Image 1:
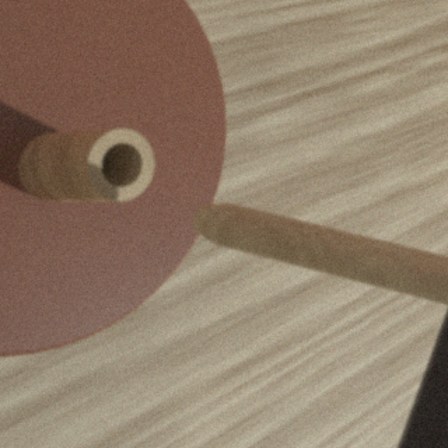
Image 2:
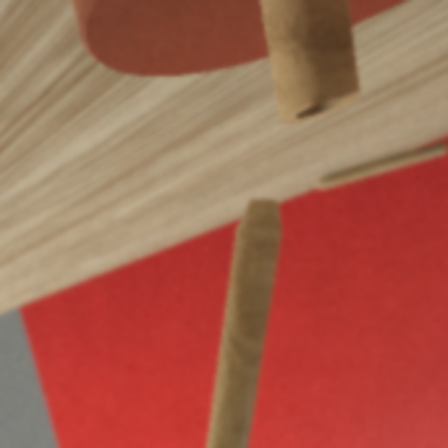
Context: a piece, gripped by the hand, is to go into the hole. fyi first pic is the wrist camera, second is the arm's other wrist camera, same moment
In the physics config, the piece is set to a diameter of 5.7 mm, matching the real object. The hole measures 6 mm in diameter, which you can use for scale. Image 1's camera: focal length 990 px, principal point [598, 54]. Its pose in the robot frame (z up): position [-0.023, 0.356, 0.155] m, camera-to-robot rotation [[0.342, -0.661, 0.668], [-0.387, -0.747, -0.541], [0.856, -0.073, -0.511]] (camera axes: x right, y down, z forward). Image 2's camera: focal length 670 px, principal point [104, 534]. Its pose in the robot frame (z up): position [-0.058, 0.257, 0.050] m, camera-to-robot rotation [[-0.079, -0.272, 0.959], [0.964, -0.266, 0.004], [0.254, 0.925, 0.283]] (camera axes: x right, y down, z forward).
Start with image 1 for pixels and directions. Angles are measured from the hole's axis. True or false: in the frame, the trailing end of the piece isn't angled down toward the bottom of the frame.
False
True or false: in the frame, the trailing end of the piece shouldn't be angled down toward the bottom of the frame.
True
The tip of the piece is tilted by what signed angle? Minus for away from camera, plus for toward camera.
+16°
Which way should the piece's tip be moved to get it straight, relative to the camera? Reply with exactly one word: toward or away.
away
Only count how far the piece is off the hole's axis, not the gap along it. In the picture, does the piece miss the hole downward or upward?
It misses downward in the picture.
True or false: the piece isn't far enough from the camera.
False
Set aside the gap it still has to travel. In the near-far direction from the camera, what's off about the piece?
It's too far from the camera.
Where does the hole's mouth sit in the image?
[122, 164]
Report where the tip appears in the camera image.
[201, 218]
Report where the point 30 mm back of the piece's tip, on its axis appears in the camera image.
[401, 268]
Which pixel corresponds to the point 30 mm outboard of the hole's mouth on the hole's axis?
[276, 160]
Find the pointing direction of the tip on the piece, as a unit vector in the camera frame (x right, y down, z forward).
[-0.95, -0.16, 0.28]
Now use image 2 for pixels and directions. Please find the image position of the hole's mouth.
[319, 108]
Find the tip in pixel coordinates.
[263, 201]
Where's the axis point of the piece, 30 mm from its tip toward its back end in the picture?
[229, 437]
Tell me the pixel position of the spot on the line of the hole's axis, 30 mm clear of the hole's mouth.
[355, 350]
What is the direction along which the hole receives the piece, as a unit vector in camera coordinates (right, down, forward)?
[-0.25, -0.92, -0.28]
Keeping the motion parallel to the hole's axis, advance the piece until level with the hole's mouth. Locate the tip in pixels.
[250, 125]
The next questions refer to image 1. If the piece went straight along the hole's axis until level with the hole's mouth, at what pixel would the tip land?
[160, 217]
